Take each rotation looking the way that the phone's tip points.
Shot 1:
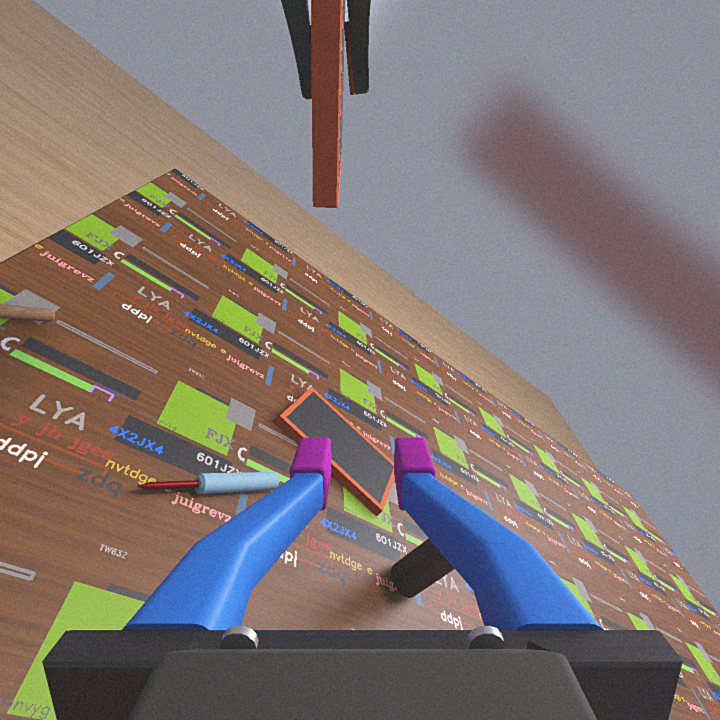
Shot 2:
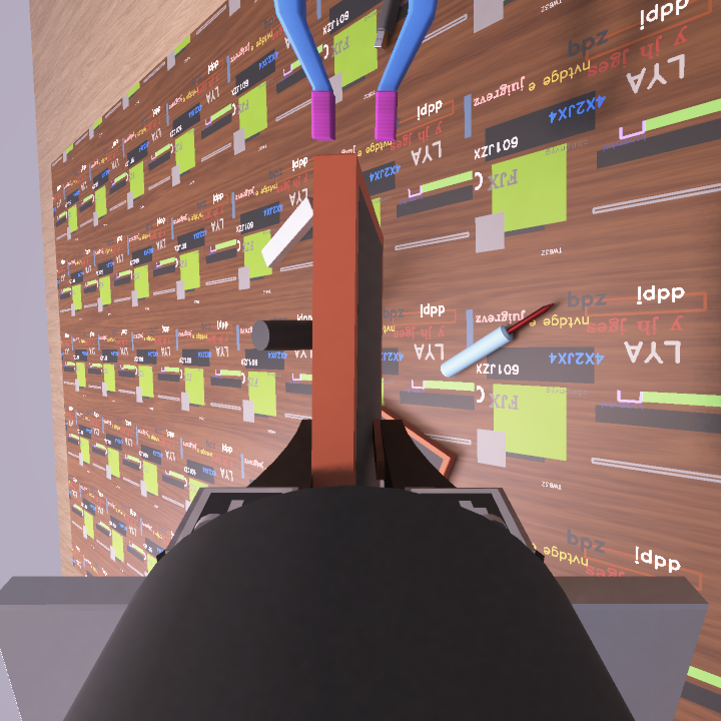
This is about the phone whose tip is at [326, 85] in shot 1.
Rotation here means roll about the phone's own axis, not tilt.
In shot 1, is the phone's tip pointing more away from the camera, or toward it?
toward
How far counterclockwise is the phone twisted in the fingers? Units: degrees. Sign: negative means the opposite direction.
8
